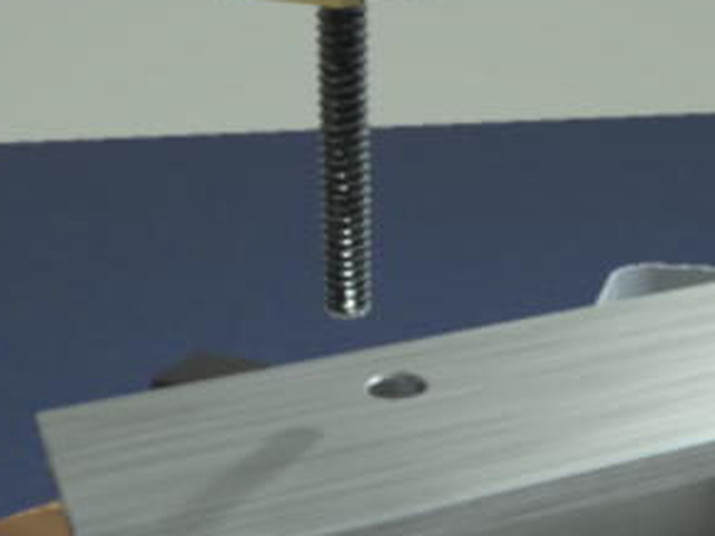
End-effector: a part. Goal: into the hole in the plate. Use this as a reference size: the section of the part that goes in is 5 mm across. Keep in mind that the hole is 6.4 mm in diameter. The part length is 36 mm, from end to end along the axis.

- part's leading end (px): (347, 310)
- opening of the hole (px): (396, 385)
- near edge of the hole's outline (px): (398, 397)
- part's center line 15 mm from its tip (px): (344, 161)
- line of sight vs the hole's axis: 67°
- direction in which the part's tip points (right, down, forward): [-0.01, 0.83, 0.56]
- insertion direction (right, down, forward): [0.04, 0.85, 0.53]

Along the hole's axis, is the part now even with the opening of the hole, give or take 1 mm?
no
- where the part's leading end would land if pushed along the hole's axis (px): (353, 400)
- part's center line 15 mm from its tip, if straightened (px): (336, 160)

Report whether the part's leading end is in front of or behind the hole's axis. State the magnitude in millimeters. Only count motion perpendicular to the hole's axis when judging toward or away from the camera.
3.2 mm in front

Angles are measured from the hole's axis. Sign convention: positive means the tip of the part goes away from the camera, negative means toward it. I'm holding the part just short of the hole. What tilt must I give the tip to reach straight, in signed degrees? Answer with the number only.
-2

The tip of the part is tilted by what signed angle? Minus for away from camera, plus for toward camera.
-2°

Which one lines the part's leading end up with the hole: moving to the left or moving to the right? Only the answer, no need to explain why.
right

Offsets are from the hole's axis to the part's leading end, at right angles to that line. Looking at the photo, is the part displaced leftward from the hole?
Yes

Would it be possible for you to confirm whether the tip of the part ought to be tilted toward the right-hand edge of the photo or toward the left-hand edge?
It ought to be tilted toward the right-hand edge.

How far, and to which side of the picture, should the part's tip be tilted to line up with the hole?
3° to the right
